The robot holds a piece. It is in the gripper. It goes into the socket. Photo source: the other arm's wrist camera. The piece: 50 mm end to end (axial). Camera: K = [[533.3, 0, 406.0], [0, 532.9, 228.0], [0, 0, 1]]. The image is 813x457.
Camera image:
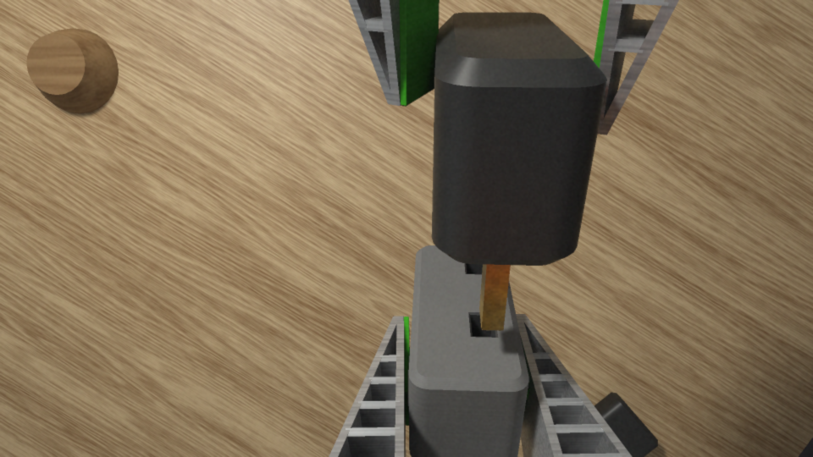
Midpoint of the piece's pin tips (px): [486, 286]
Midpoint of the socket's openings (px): [479, 292]
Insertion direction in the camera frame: [0.01, 0.87, 0.50]
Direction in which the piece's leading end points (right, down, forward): [0.01, 0.87, 0.50]
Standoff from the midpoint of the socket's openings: 7.2 mm
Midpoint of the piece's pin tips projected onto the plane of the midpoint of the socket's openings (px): [484, 313]
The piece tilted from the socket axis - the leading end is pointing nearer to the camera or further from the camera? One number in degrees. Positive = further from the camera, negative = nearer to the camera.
0
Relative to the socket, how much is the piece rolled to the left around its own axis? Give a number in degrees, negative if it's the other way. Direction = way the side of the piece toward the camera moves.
1
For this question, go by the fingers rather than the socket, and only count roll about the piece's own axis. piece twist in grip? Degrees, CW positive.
-23°
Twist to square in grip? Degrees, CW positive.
+23°
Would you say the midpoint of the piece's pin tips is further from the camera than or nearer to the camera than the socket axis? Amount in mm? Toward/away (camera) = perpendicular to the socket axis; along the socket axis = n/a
Nearer, 7.4 mm
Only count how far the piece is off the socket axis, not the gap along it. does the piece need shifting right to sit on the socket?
no
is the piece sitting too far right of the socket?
yes
